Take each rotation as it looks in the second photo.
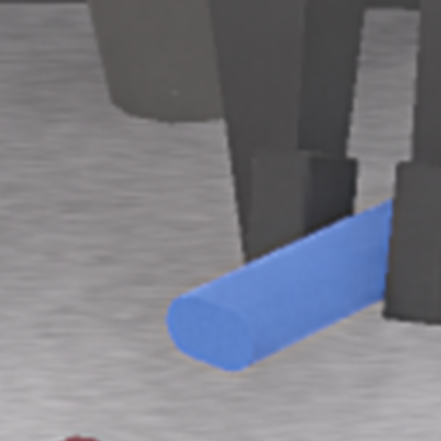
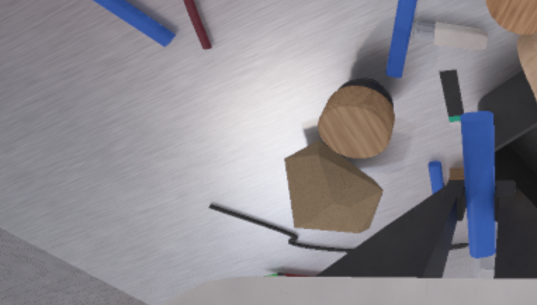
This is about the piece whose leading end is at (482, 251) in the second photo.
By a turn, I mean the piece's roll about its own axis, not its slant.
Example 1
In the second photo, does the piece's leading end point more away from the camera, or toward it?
Away
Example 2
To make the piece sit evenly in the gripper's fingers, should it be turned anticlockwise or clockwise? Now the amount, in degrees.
Clockwise, 13°
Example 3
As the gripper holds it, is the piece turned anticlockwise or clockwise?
Anticlockwise
